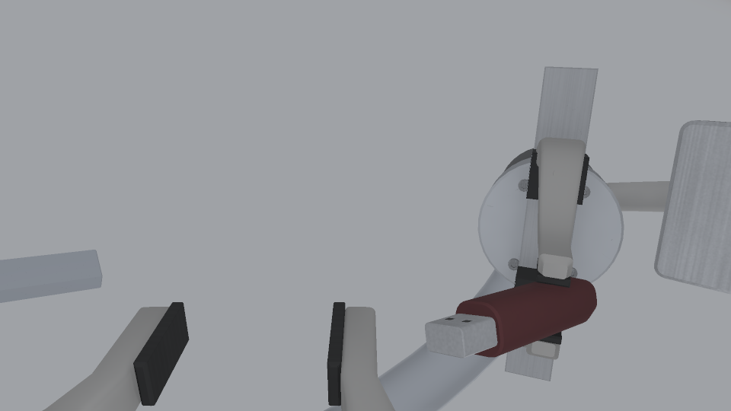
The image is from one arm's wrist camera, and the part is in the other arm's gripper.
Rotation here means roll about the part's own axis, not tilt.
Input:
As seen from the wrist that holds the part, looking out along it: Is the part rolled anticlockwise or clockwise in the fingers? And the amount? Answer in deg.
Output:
Clockwise, 17°
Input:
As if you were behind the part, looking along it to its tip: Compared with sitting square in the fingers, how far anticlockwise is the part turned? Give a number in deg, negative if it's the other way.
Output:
-17
